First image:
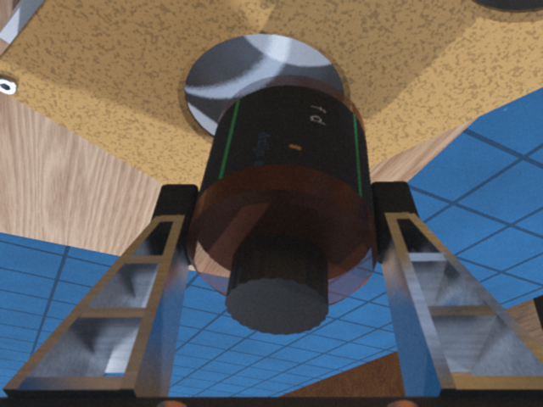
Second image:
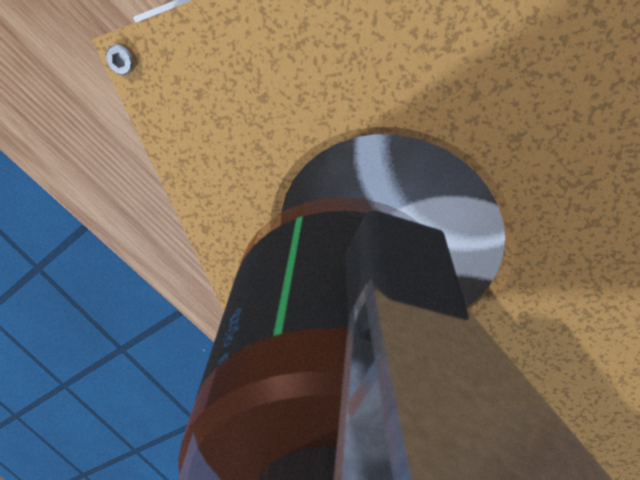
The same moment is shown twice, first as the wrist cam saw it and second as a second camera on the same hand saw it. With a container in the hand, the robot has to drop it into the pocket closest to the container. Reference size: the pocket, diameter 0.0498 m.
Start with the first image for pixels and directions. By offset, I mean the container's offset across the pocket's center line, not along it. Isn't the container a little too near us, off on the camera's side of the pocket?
No

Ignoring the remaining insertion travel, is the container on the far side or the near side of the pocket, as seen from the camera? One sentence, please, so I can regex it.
It is on the far side.

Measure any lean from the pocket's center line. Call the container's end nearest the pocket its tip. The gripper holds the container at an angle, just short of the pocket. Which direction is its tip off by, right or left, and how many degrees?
Right, 2.9 degrees

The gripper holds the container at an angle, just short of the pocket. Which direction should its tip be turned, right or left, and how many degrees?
Left, 2.9 degrees

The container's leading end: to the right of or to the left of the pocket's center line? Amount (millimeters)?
9 mm right

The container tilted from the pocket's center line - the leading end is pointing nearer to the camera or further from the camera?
further

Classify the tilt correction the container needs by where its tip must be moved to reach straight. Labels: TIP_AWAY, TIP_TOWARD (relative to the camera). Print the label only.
TIP_TOWARD
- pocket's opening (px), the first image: (264, 104)
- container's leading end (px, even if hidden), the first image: (290, 137)
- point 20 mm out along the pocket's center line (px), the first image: (261, 153)
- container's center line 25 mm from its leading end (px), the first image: (286, 193)
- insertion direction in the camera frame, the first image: [0.03, -0.83, 0.56]
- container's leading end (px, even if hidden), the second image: (344, 286)
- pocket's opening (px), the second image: (386, 244)
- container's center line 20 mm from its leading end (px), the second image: (341, 351)
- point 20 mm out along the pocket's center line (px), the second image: (370, 297)
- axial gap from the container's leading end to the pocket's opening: 9 mm
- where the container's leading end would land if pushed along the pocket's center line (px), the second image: (352, 263)
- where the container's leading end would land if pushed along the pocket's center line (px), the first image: (291, 115)
